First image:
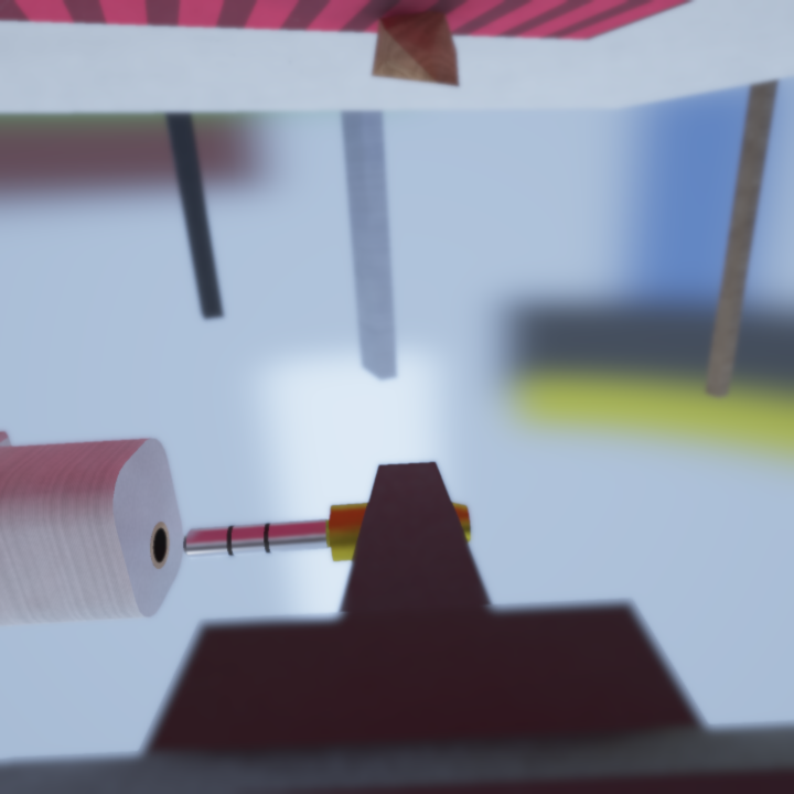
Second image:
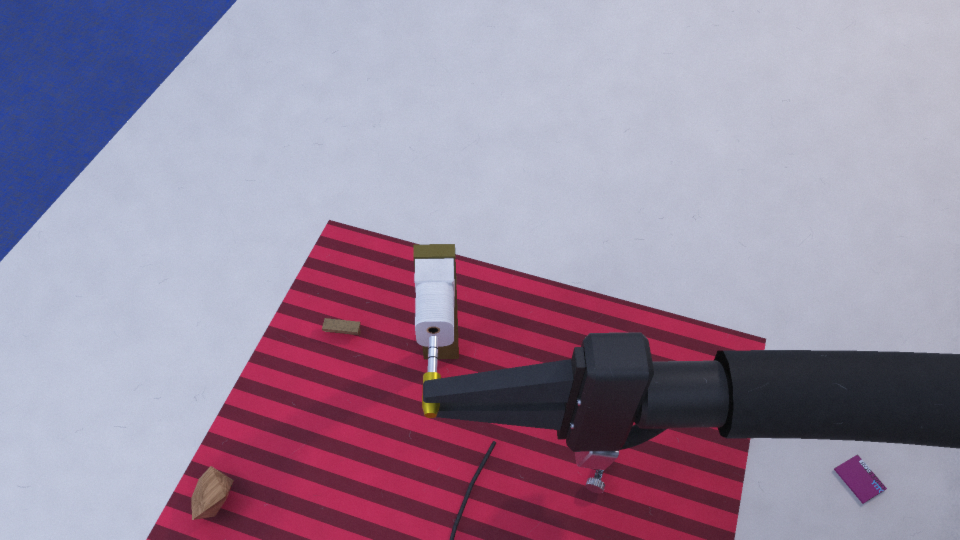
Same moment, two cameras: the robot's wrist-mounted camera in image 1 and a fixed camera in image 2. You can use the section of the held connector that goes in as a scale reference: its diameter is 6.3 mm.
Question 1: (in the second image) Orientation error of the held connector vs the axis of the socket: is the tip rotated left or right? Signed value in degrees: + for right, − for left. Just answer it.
1
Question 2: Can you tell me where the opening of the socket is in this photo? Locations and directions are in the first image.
(160, 545)
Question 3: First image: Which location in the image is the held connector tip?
(186, 543)
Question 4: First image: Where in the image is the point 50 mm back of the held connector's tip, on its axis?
(427, 526)
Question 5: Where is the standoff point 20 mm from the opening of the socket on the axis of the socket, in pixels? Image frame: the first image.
(256, 539)
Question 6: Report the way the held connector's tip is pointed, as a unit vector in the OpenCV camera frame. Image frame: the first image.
[-1.00, 0.07, -0.03]
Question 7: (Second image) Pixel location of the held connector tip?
(433, 337)
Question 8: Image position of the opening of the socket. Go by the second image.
(433, 330)
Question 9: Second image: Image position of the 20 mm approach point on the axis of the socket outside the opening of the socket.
(433, 355)
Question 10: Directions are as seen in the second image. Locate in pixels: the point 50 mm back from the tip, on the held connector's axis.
(431, 403)
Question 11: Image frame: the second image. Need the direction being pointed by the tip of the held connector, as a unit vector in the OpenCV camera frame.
[0.00, -0.81, 0.59]
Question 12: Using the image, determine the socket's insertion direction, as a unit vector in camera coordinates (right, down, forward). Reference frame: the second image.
[-0.02, -0.81, 0.59]
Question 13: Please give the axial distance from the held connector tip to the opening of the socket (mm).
5.7 mm
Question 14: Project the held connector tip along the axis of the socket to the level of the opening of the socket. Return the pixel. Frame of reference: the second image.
(433, 330)
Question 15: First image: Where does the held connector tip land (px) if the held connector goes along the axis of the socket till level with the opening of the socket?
(159, 545)
